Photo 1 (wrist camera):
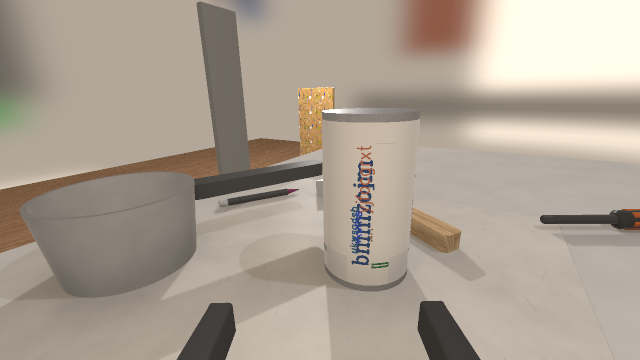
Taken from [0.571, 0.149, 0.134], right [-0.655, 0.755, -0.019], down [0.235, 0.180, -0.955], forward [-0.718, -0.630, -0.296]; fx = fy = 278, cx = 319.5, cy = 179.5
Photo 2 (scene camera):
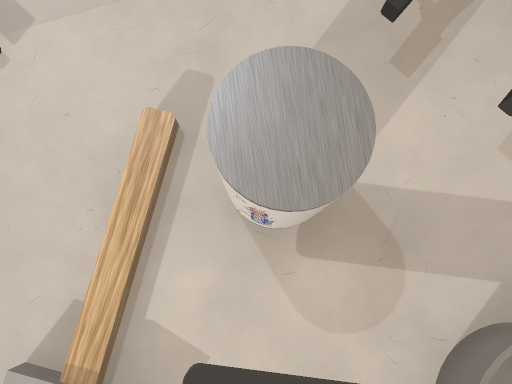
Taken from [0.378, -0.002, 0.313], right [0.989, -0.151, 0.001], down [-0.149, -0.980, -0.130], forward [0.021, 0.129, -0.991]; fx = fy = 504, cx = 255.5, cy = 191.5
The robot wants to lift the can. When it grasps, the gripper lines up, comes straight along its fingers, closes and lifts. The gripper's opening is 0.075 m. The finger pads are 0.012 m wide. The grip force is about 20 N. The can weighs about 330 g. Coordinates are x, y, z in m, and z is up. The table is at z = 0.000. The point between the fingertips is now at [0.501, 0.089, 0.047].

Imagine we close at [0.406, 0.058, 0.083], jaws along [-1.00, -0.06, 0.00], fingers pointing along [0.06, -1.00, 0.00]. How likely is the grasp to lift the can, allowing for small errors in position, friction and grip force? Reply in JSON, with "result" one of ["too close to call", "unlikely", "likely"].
{"result": "too close to call"}
